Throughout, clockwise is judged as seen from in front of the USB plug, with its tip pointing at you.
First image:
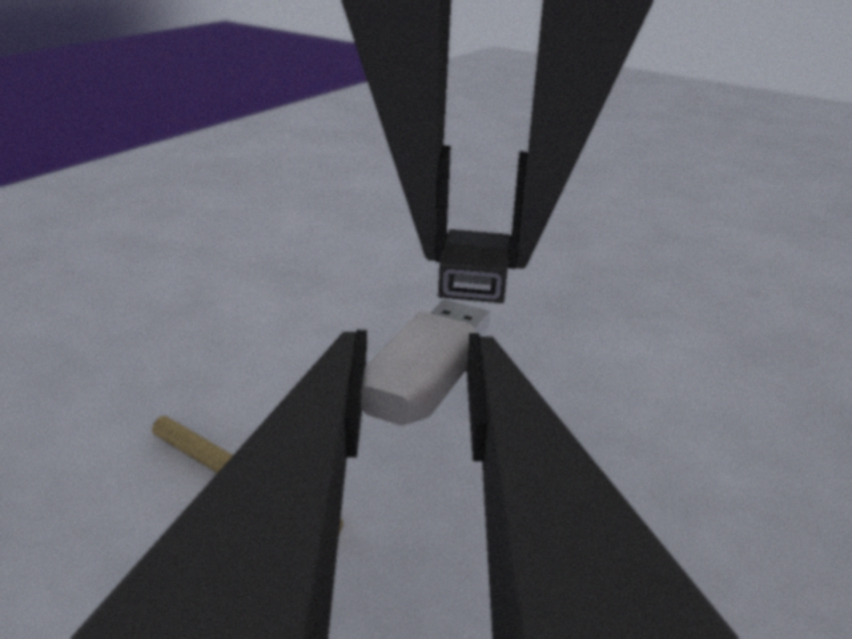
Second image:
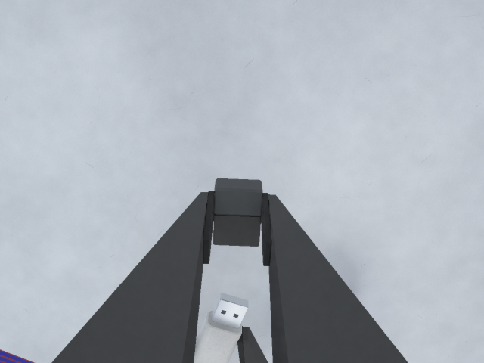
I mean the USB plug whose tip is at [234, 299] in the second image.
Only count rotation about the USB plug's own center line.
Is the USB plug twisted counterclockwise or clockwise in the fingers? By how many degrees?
0°
